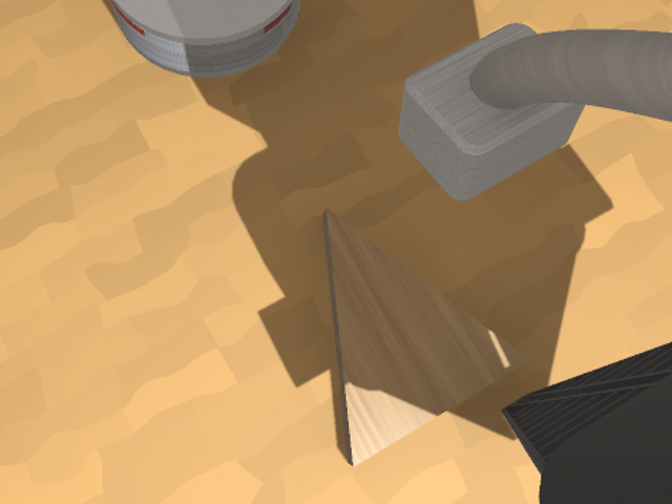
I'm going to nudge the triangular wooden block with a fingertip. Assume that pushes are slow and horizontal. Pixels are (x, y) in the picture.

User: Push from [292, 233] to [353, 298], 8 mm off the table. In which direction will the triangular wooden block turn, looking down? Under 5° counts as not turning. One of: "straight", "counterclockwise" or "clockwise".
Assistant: clockwise
